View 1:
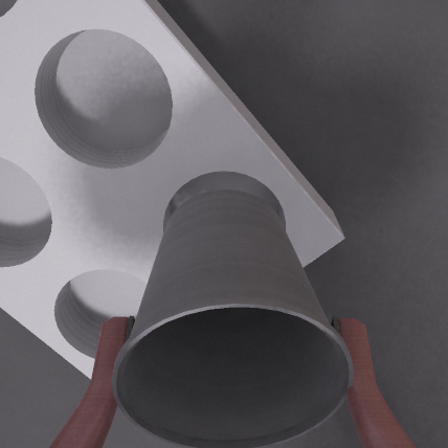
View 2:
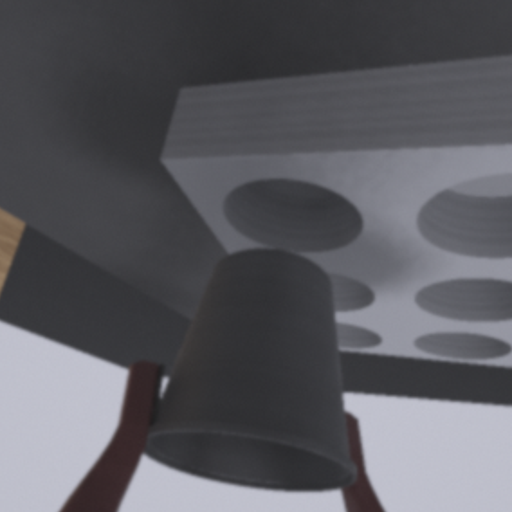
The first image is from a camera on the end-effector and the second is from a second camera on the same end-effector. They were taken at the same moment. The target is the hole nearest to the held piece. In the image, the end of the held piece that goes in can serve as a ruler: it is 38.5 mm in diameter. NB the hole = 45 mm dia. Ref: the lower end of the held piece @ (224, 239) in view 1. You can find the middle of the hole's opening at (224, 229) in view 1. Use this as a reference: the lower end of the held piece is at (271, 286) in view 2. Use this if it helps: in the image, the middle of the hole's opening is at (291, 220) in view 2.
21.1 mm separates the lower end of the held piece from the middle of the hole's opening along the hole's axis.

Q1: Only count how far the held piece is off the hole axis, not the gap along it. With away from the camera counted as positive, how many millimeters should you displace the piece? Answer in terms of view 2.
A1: -5.9 mm
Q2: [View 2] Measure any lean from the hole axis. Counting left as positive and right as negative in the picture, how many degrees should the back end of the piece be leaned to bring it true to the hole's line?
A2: 2°
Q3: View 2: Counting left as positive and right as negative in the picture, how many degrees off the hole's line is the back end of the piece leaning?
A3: -2°
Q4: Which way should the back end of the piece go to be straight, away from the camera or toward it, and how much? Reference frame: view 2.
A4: Away from the camera, 12 degrees.
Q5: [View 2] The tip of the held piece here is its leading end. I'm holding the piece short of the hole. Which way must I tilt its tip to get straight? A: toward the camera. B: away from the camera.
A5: A
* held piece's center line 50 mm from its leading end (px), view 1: (232, 365)
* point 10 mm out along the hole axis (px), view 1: (224, 241)
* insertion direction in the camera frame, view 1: [0.01, -0.44, 0.90]
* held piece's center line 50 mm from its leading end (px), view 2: (248, 441)
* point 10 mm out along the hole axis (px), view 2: (286, 248)
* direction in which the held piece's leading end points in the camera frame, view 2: [0.15, -0.85, 0.50]
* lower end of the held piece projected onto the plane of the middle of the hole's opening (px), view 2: (282, 227)
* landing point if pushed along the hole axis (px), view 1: (224, 213)
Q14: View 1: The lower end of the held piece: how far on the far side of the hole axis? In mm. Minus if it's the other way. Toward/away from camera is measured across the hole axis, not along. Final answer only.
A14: -6.4
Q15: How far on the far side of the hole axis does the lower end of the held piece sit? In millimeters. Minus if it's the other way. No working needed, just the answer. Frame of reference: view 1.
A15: -6.4
